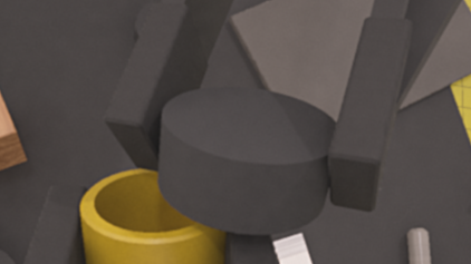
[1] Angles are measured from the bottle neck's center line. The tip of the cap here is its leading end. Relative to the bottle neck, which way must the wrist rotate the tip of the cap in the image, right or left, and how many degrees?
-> Right, 5 degrees
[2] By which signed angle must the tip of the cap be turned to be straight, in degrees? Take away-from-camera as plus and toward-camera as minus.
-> -2°
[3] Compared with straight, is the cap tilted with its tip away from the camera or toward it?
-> It's tilted with its tip away from the camera.
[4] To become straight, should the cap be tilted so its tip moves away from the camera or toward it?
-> It should be tilted so its tip moves toward the camera.
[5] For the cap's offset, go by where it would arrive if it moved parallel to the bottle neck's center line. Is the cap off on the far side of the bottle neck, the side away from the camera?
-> Yes
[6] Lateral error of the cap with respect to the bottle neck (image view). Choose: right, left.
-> Right
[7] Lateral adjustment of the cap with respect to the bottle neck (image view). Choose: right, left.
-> Left
